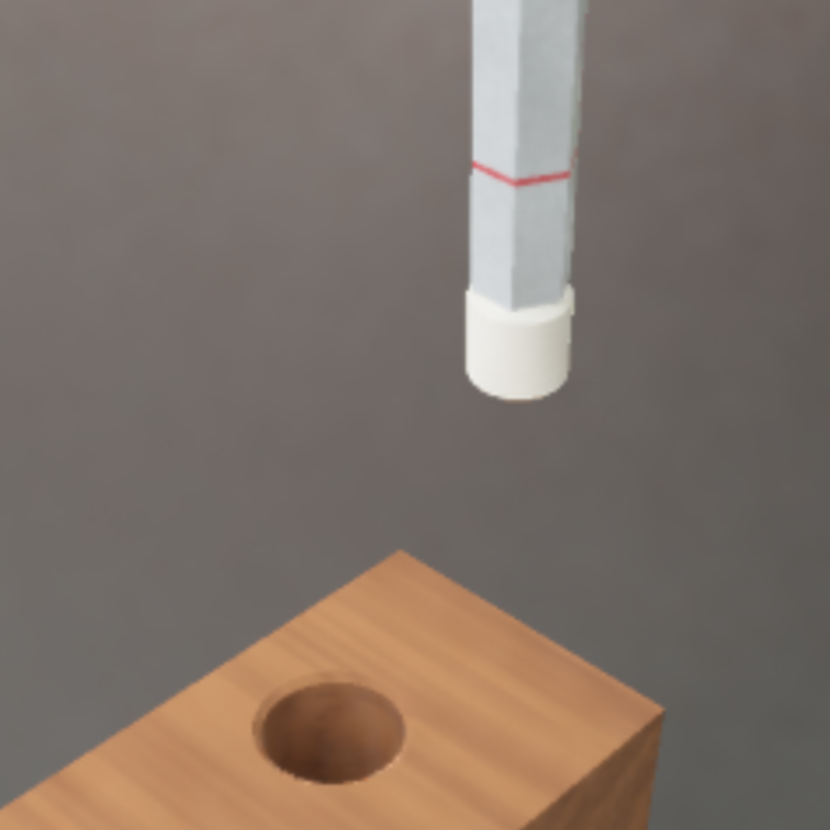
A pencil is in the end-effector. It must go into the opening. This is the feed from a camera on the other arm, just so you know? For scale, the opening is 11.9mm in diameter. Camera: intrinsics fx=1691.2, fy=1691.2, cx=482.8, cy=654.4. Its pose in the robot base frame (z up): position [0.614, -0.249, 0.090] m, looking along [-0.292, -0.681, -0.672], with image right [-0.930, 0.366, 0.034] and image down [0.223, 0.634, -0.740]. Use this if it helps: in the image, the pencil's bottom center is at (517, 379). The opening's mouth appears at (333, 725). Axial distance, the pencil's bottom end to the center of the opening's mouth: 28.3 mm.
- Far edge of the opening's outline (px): (336, 676)
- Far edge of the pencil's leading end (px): (516, 357)
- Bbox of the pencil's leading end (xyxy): [480, 357, 554, 401]
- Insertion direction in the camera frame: [-0.03, 0.74, 0.67]
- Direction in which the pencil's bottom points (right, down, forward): [-0.01, 0.69, 0.72]
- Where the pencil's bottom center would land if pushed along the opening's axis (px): (502, 657)
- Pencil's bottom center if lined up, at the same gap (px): (323, 442)
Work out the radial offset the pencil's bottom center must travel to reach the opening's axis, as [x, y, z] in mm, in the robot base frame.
[16.2, 3.1, 0.0]
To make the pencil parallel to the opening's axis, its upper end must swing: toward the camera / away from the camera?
Away
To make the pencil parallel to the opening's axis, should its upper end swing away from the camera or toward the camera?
Away
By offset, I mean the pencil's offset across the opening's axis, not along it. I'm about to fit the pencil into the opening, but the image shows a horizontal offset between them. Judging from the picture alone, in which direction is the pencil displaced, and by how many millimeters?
Right, 14 mm.
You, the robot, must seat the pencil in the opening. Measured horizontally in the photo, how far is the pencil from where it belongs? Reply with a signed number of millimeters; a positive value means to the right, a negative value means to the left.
+14 mm
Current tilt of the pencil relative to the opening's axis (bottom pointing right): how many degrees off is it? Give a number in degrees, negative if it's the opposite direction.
1
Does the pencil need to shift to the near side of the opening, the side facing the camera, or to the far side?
near
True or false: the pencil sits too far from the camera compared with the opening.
True
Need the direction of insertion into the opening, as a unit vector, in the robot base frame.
[0.00, 0.00, -1.00]
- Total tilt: 4 degrees
